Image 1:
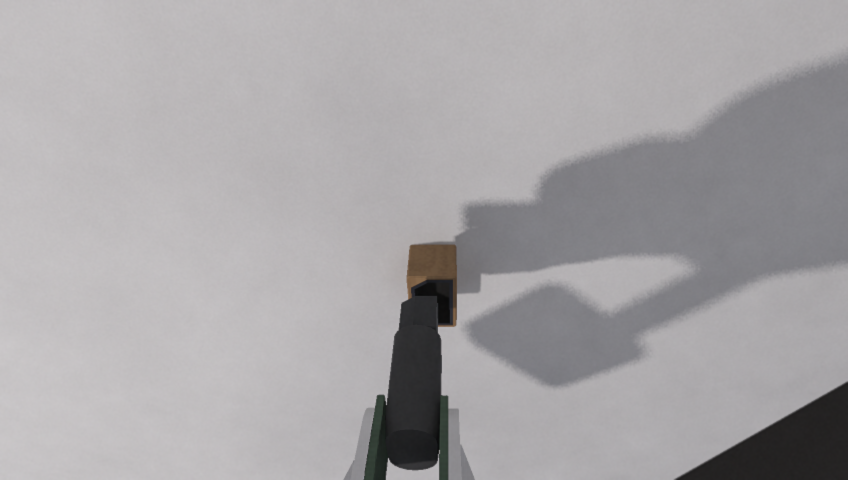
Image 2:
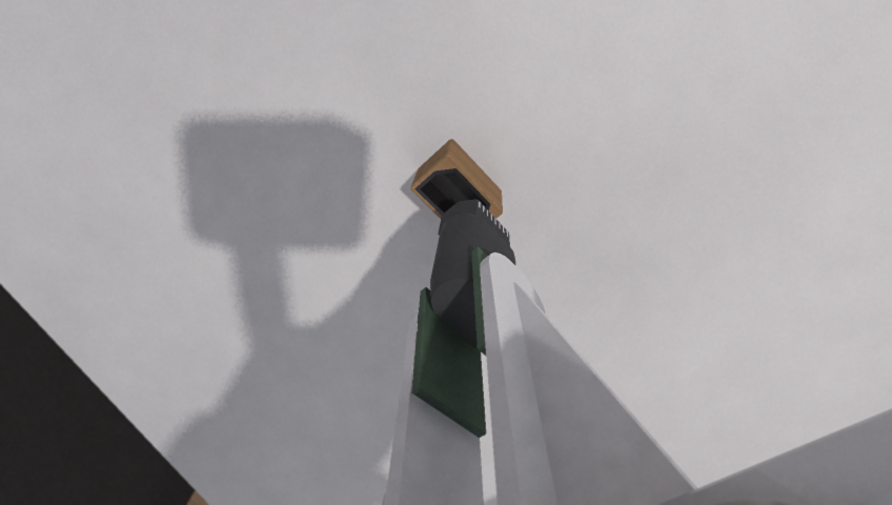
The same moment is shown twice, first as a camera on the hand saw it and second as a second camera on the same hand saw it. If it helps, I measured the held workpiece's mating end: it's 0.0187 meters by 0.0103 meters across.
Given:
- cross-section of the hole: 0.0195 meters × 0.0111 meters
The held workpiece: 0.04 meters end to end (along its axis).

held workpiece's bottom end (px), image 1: [420, 317]
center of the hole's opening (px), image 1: [432, 303]
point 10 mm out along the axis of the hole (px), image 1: [431, 327]
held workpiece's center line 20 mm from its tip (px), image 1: [416, 375]
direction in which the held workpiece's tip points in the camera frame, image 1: [0.03, -0.63, 0.77]
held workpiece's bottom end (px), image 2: [479, 226]
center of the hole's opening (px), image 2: [456, 200]
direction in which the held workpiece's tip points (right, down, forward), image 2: [0.07, -0.49, 0.87]
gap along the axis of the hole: 11 mm
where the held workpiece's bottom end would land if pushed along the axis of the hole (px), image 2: [479, 209]
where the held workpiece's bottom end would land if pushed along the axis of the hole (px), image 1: [422, 289]
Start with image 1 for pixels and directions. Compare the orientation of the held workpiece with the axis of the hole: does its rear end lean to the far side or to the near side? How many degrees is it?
0 deg
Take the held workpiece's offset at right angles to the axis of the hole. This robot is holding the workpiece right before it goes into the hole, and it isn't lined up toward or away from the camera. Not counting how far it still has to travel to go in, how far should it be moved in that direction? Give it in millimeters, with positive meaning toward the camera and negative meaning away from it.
-6 mm
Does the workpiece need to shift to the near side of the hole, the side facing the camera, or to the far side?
far
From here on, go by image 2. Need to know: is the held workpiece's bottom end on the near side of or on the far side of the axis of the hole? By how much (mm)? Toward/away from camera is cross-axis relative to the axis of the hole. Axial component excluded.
2 mm to the far side
